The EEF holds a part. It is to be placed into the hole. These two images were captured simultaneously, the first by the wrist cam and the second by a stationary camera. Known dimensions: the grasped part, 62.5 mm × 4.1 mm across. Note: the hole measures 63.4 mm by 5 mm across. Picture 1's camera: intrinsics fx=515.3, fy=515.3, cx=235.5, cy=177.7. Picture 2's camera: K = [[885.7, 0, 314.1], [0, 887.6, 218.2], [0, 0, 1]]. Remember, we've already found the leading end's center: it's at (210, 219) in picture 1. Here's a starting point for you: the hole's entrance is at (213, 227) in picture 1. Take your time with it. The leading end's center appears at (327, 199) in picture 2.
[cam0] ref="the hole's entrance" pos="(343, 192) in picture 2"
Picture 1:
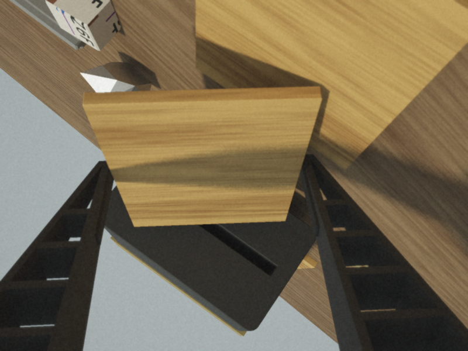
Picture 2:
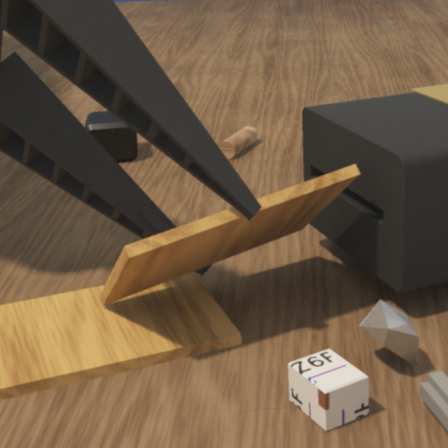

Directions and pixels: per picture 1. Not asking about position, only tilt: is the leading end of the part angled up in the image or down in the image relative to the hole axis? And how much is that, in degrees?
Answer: 10° down
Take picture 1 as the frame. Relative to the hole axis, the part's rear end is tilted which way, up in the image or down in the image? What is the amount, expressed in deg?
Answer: 10° up
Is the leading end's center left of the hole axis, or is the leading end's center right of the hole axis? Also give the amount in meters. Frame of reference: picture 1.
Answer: 0.002 m left
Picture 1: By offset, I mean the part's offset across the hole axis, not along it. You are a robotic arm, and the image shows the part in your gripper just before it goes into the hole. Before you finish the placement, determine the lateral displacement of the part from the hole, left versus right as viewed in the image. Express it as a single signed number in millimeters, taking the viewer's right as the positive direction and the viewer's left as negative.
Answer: -2 mm
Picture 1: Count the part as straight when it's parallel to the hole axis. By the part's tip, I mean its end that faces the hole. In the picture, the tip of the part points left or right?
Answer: right
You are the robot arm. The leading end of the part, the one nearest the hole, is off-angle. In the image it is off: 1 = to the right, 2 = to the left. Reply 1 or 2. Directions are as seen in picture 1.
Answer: 1
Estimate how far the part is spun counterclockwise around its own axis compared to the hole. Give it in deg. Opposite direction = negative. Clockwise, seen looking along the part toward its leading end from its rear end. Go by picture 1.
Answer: 38
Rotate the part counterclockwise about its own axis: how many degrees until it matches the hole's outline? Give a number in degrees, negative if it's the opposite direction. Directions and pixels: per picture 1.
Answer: -38
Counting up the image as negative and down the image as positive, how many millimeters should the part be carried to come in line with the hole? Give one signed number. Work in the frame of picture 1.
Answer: +2 mm
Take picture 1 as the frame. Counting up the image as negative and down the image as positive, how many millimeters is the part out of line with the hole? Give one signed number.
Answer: -2 mm
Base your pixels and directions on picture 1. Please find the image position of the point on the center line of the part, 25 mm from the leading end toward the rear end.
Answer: (208, 194)
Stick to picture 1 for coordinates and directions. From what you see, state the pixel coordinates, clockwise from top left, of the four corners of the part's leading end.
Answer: (134, 217), (284, 212), (285, 221), (134, 226)
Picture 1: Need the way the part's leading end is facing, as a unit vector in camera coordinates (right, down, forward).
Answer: [-0.02, 0.44, 0.90]
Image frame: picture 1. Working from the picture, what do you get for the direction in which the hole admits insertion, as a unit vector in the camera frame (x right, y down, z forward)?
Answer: [-0.06, 0.28, 0.96]
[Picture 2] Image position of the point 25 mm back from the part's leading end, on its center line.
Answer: (271, 219)
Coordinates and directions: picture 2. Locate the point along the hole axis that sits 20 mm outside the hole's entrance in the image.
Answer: (297, 200)
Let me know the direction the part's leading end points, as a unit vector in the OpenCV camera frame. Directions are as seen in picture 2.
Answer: [0.84, -0.32, 0.44]
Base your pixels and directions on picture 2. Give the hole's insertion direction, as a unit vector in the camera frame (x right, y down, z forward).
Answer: [0.91, -0.17, 0.39]
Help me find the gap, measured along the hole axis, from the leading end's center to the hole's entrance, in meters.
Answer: 0.009
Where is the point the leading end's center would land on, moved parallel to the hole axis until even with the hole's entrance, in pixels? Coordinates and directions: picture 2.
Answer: (346, 195)
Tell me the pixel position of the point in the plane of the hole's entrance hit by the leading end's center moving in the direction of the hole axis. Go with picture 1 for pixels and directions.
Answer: (209, 223)
